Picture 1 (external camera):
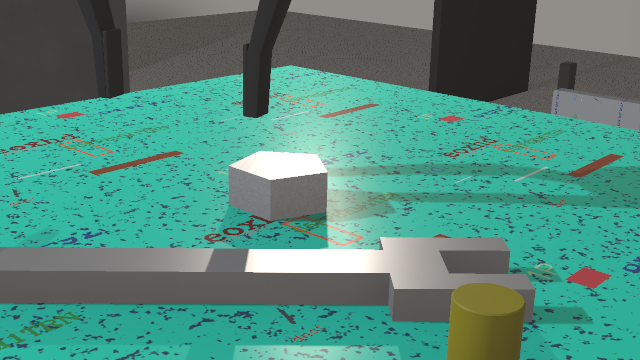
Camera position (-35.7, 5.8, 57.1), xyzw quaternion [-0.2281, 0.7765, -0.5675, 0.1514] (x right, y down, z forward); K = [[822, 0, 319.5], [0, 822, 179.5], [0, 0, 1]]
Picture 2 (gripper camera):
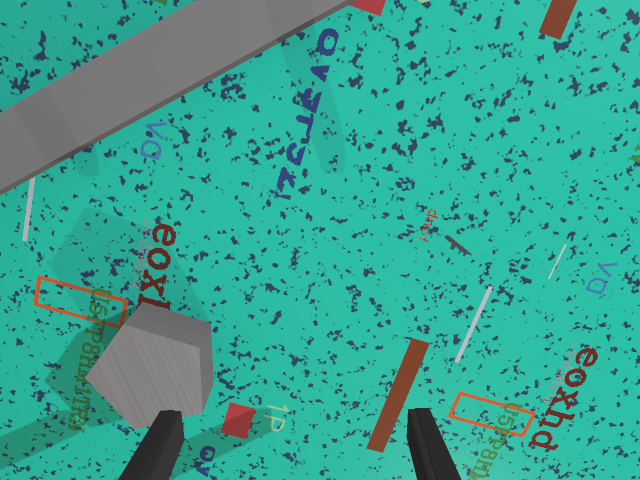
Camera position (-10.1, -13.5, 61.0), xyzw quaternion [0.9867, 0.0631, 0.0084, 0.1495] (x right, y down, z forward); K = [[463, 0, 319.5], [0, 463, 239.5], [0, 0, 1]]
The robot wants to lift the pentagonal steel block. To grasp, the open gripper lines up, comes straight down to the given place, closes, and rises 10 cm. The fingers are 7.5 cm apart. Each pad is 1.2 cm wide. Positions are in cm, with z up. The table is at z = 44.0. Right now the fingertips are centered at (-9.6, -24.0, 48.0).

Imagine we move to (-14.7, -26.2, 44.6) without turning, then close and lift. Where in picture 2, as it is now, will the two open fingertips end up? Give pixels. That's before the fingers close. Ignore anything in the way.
(81, 399) and (261, 398)

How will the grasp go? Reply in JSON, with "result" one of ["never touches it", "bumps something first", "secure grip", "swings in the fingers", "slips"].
{"result": "secure grip"}
